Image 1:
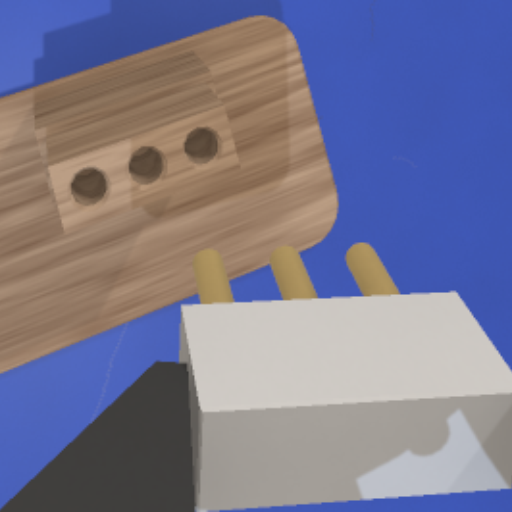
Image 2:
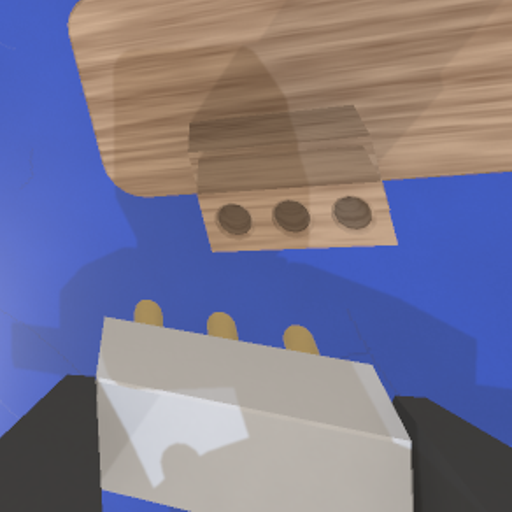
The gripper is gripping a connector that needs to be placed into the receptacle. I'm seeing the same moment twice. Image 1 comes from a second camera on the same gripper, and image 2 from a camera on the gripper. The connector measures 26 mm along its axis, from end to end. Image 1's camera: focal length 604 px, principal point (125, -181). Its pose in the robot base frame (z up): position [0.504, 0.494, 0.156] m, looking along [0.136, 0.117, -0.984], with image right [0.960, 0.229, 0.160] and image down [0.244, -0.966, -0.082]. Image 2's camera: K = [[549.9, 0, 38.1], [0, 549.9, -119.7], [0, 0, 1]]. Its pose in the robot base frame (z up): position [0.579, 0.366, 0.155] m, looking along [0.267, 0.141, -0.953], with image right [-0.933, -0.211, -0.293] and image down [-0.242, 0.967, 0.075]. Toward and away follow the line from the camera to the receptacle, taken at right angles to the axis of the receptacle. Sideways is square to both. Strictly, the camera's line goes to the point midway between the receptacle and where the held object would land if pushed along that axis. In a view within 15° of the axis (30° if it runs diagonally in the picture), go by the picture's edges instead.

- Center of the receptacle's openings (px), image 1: (146, 168)
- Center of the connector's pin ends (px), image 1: (284, 259)
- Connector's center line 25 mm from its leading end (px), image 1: (359, 445)
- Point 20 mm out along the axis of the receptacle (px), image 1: (170, 225)
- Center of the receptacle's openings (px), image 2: (292, 218)
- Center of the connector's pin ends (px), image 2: (221, 327)
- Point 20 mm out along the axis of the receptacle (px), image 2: (309, 291)
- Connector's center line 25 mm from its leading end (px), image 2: (244, 462)
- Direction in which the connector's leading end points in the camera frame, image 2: [0.21, 0.12, 0.97]
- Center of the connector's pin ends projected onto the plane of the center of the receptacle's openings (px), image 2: (218, 206)
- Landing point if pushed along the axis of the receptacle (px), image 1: (219, 161)
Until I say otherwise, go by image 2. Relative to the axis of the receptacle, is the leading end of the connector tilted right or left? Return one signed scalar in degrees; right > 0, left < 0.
-6.2
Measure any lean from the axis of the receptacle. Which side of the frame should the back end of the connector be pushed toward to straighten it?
Left
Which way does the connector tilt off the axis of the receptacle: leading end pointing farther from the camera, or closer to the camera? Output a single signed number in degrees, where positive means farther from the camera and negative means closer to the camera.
10.4
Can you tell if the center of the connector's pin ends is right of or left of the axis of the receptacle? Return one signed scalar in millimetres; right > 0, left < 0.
-15
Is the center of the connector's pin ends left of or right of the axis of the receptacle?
Left
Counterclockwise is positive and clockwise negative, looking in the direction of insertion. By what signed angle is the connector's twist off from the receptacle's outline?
-14.7°
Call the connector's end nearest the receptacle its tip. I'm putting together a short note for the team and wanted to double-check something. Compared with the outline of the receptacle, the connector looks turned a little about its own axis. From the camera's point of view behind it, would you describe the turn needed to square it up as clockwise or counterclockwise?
Counterclockwise
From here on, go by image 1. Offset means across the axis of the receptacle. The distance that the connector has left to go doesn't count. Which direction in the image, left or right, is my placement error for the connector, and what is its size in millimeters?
Right, 13 mm
